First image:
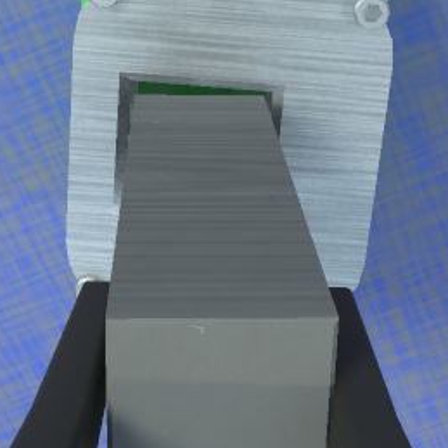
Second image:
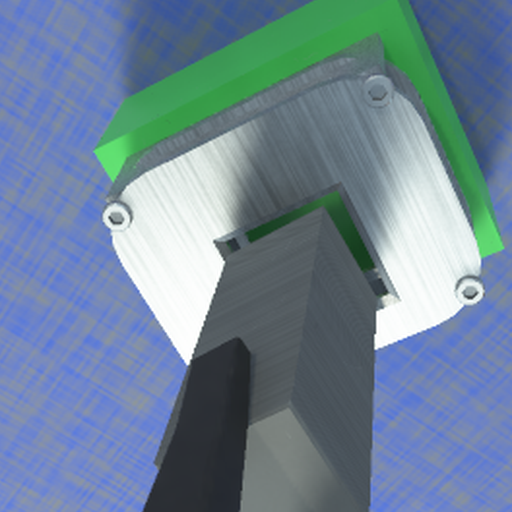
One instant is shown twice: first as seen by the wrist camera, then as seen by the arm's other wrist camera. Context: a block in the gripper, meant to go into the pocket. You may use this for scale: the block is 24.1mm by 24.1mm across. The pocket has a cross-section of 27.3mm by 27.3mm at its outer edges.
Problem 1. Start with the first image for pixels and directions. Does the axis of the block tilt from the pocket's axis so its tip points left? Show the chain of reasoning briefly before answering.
Tip at [198, 154]
50 mm back along its center line: [208, 276]
If it were straight, that would be at [187, 276]
The difference has a component of 20.6 px right
At about 7.15 px/mm, that's 20.6 / 7.15 = 2.9 mm
Its back end leans asin(2.9 / 50) = 3° that way, so its tip points left
Answer: yes
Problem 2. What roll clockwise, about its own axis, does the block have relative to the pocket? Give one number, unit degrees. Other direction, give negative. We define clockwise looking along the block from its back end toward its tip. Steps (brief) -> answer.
Across its tip, its midline runs from [138, 154] to [258, 154]
Matched to the pocket, that would run from [138, 150] to [257, 158]
So it's rolled about 3° counterclockwise
Answer: -3
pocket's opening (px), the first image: [196, 156]
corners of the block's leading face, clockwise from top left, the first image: [138, 96], [260, 97], [256, 210], [138, 209]
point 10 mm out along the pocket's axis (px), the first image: [194, 174]
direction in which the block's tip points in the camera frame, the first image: [-0.05, -0.30, 0.95]
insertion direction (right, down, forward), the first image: [0.01, -0.30, 0.95]
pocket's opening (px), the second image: [307, 271]
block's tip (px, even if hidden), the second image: [302, 275]
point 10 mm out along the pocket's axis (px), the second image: [305, 292]
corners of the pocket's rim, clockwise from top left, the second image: [224, 244], [337, 193], [389, 297], [281, 342]
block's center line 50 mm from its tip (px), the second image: [281, 388]
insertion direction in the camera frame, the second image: [0.07, -0.56, 0.83]
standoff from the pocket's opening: 1.9 mm
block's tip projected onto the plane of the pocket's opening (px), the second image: [302, 271]
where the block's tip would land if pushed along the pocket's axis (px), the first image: [198, 151]
